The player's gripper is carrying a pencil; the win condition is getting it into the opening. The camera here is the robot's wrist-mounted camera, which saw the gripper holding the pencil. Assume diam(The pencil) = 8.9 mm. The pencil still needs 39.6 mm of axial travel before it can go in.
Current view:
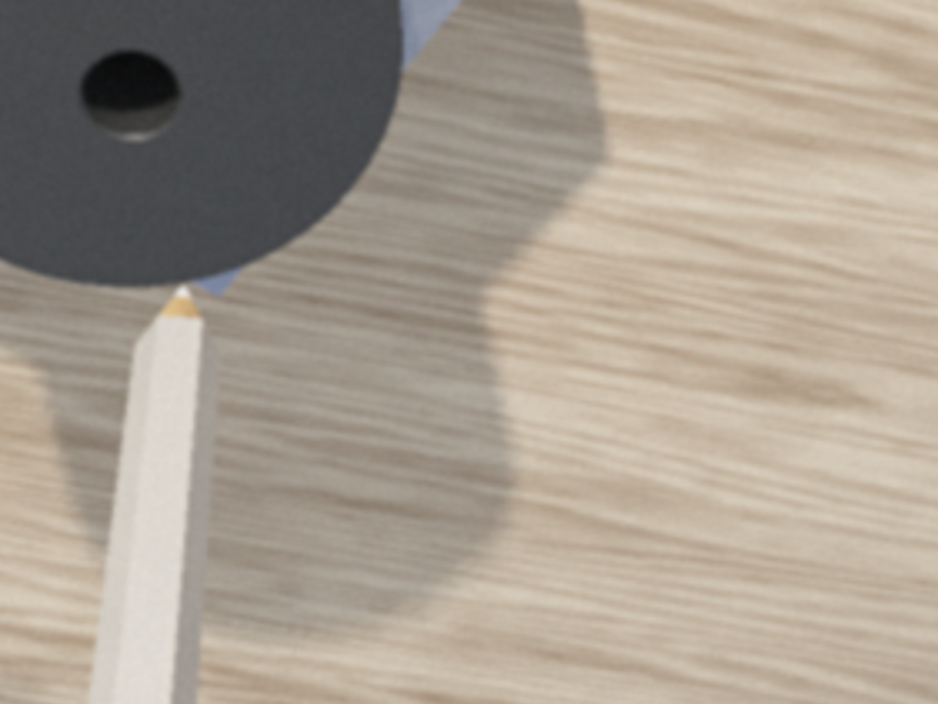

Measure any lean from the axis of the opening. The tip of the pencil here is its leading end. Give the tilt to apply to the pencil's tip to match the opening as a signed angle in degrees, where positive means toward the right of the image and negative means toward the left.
-2°
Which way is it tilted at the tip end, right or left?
right
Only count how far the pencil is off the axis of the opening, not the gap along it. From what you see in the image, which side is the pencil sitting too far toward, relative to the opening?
The right
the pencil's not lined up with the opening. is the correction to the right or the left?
to the left
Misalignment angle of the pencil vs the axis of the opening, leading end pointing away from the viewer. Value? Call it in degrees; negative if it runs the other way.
5
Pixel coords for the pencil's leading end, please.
(183, 291)
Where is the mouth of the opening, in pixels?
(130, 95)
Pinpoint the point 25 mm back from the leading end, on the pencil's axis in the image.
(170, 423)
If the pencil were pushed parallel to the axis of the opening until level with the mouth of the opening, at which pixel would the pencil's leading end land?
(189, 101)
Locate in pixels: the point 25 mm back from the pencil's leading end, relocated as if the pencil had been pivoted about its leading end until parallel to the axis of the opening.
(178, 441)
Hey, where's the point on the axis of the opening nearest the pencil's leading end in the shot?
(116, 285)
